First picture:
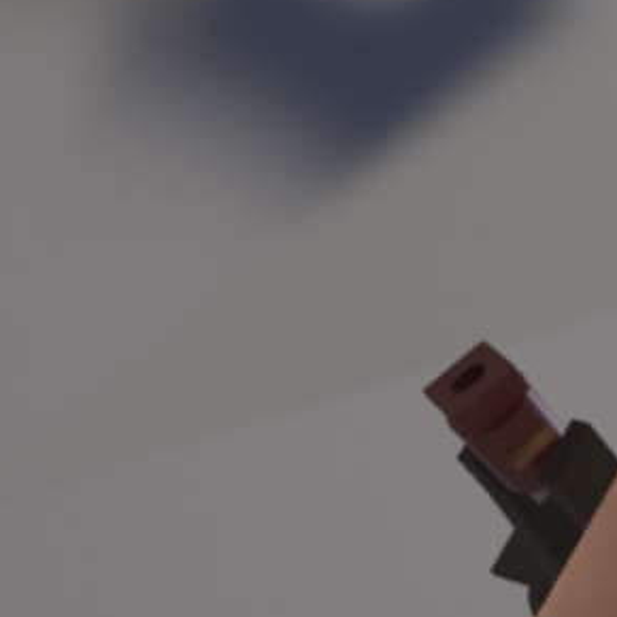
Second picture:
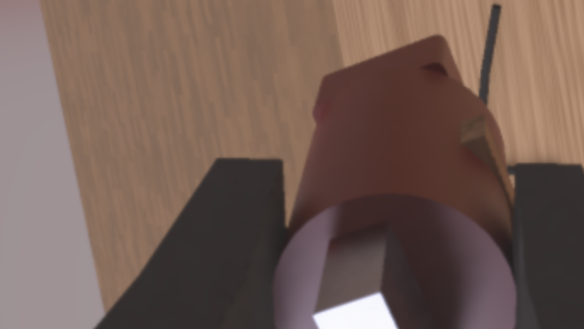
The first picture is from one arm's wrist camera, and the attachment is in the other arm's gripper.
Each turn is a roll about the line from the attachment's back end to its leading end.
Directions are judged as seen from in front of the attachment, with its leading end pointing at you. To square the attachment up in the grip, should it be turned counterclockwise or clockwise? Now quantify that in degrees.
22° counterclockwise

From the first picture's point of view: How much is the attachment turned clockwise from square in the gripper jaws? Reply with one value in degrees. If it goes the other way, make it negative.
22

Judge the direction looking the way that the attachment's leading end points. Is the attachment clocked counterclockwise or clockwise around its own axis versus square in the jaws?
counterclockwise

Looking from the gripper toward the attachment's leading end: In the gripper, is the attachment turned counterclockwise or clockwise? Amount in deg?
22° counterclockwise

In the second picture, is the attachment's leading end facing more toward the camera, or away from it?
away
